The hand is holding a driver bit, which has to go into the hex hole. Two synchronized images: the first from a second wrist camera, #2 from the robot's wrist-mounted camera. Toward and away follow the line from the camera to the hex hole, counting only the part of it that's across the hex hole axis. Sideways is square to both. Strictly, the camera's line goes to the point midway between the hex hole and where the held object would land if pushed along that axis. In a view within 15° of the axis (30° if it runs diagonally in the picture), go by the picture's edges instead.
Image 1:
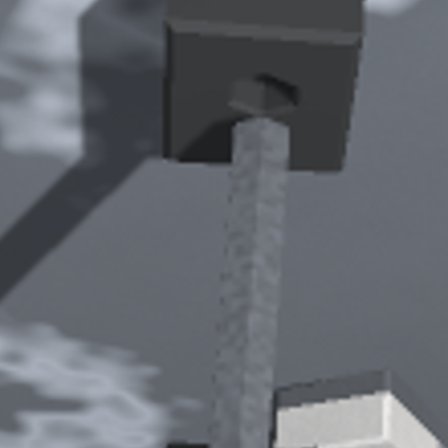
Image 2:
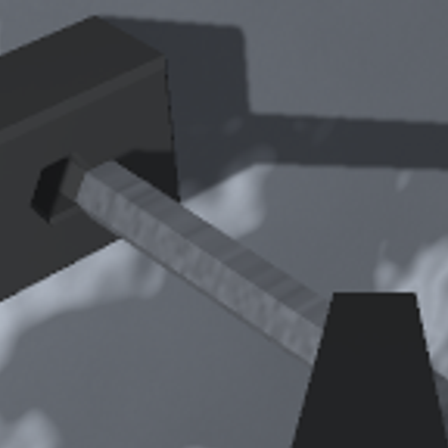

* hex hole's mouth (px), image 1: (263, 96)
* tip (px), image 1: (261, 131)
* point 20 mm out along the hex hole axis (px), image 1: (250, 287)
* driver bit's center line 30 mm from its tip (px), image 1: (240, 424)
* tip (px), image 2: (99, 187)
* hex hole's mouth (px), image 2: (63, 189)
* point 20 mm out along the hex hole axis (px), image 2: (201, 282)
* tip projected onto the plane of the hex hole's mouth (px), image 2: (84, 177)
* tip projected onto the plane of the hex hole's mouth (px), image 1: (263, 110)

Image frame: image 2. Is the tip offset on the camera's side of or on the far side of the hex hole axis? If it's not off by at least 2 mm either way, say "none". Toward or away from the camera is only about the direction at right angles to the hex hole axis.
none

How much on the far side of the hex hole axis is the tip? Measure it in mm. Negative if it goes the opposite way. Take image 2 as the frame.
+1.4

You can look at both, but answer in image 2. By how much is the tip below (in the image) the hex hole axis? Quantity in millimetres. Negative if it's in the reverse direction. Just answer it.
-1.9
